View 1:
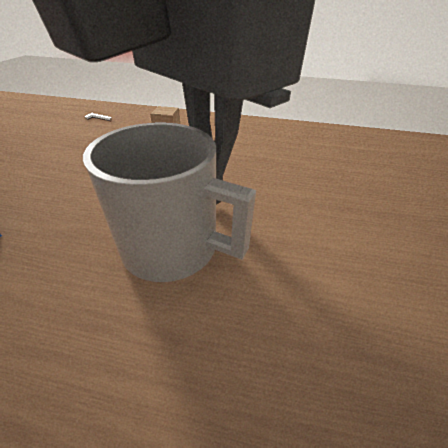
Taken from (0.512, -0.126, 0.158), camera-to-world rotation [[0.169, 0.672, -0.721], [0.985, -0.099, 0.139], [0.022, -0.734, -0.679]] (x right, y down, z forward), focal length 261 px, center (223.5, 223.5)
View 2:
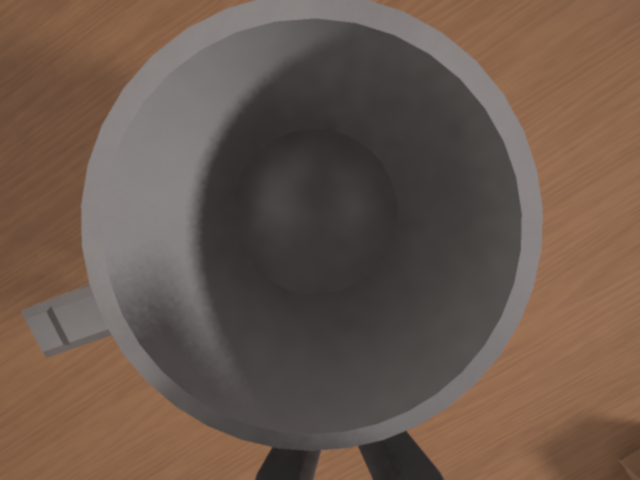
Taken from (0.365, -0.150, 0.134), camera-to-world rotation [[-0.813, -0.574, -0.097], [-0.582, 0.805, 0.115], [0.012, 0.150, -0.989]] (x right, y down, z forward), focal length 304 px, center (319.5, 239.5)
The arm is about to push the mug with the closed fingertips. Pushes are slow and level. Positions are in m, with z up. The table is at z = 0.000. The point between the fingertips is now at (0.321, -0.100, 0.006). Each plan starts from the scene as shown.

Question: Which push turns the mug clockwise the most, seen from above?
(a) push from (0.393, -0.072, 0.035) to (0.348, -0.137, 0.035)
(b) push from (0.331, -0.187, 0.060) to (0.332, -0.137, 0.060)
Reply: (b)

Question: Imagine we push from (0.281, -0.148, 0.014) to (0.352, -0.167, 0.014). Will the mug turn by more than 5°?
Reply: Yes

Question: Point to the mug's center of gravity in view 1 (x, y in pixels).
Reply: (170, 211)

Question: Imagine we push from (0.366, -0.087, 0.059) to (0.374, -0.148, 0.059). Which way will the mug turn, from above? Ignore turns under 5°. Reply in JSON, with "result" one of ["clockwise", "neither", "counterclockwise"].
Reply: {"result": "clockwise"}

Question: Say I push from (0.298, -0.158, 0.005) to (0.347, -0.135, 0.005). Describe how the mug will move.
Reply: It slides, and turns clockwise by about 10° (seen from above).

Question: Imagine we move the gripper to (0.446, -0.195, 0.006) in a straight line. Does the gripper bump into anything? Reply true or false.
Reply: true

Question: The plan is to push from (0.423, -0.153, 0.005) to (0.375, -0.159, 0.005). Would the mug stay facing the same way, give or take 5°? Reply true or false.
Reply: false

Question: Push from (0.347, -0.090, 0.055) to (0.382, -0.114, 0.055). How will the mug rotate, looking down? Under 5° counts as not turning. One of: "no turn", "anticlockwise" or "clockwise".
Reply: clockwise

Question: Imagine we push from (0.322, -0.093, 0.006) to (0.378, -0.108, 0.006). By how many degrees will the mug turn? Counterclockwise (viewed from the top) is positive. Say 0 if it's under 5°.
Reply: -23

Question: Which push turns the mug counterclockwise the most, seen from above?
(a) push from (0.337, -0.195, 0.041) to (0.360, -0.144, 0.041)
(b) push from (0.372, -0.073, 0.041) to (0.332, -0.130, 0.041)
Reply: (b)
